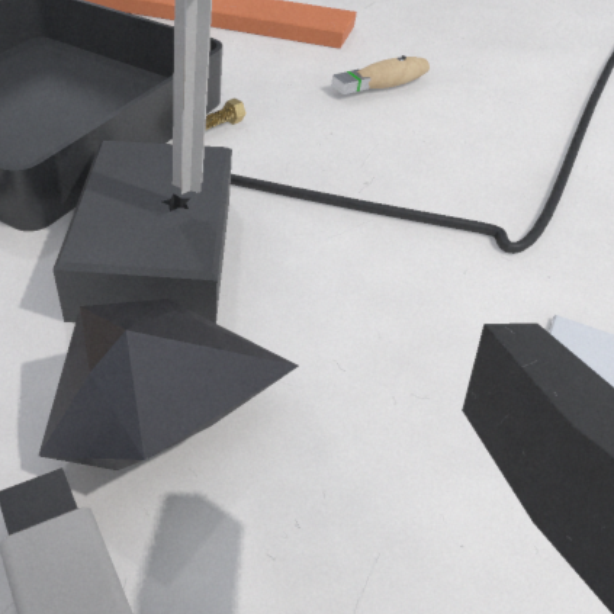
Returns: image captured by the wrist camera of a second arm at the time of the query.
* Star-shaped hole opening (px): (176, 202)
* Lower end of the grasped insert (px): (188, 186)
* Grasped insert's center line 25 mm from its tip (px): (191, 110)
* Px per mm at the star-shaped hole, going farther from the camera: 1.7
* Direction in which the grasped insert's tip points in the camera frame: [-0.03, 0.66, 0.75]
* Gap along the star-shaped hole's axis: 10.0 mm
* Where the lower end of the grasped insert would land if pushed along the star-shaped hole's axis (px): (188, 213)
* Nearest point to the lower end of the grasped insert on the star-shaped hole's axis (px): (176, 176)
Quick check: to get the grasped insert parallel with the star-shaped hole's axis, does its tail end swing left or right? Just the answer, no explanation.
Left
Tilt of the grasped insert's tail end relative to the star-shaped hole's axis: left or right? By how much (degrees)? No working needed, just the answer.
2.0° right
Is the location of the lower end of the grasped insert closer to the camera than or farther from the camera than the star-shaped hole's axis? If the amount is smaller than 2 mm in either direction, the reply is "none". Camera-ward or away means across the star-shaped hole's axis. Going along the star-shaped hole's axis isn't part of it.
Closer
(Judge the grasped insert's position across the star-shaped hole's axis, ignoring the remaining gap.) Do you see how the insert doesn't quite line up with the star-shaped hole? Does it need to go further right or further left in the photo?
It needs to go further left.
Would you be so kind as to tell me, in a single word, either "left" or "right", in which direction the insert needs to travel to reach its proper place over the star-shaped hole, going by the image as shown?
left
